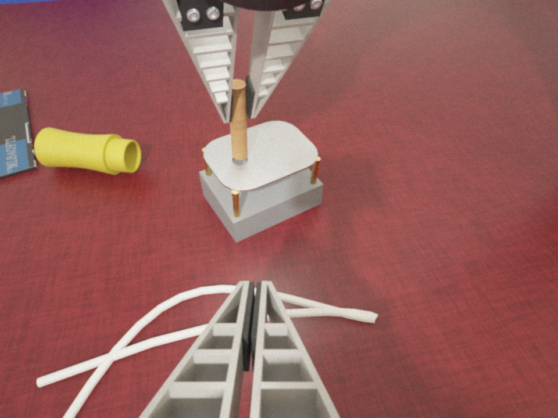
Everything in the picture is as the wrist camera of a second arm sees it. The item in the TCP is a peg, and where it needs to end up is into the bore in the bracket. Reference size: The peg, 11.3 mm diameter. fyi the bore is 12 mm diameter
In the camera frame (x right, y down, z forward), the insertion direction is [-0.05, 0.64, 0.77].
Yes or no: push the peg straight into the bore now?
Yes. It's lined up and straight, so push it straight in.

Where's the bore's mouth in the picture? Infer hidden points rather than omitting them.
(239, 159)

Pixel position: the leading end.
(239, 154)

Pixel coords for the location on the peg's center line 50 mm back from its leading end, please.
(237, 94)

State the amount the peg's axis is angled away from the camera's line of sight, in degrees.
48°

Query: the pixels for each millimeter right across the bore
1.4

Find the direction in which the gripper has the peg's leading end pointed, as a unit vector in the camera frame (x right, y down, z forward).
[-0.05, 0.64, 0.77]

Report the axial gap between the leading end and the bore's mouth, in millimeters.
5.3 mm

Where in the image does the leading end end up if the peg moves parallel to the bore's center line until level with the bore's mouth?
(240, 160)
